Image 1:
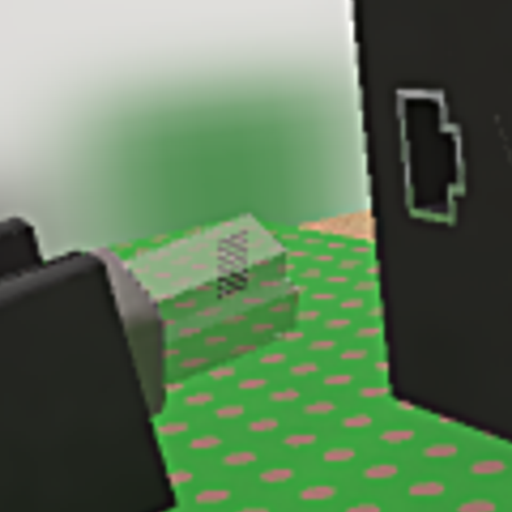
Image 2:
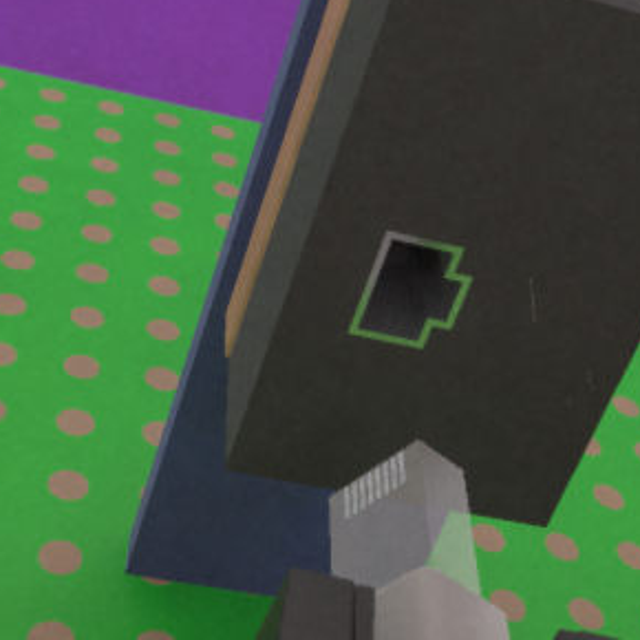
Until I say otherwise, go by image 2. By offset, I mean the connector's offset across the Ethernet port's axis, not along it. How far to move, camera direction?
8.0 mm toward the camera.
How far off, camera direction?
8.0 mm too far from the camera.
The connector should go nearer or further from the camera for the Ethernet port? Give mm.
Nearer, 8.0 mm.
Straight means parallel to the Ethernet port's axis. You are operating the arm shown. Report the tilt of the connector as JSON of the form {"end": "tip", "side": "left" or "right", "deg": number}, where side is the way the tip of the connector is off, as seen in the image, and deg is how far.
{"end": "tip", "side": "right", "deg": 2}
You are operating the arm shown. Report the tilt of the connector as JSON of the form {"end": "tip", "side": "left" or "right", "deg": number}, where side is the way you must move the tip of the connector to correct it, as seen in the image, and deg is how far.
{"end": "tip", "side": "left", "deg": 2}
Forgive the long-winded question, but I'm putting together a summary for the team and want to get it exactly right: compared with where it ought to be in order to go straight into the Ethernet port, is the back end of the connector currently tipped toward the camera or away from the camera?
Away
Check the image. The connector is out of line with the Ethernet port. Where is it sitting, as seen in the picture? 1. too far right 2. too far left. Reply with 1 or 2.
2
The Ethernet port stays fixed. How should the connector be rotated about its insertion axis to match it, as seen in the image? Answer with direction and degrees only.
counterclockwise 29 degrees
